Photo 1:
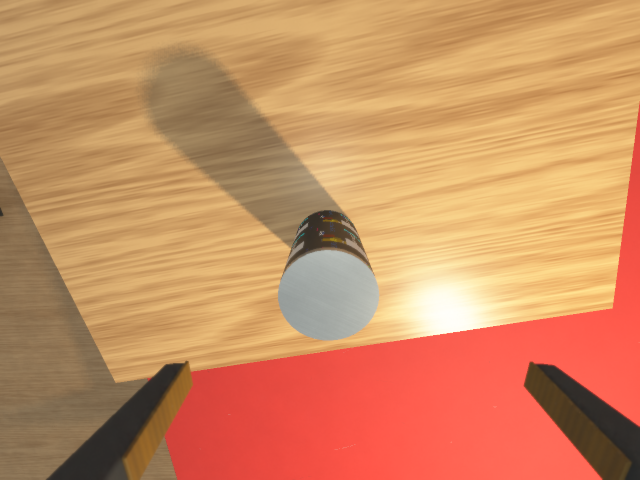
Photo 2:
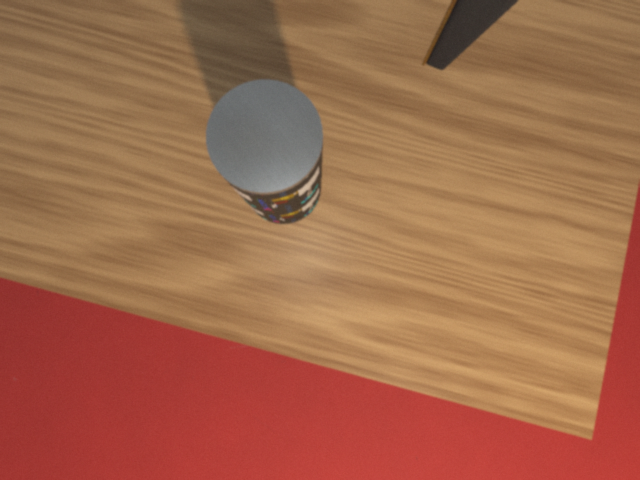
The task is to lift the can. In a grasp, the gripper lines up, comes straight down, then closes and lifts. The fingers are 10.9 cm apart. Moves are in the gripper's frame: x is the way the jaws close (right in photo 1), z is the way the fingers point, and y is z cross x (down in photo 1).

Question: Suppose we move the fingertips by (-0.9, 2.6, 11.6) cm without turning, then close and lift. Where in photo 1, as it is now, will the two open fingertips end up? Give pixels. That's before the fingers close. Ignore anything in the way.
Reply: (254, 284) and (401, 284)

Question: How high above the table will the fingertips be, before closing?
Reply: 9.5 cm

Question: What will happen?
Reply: It's held firmly, and lifts cleanly.
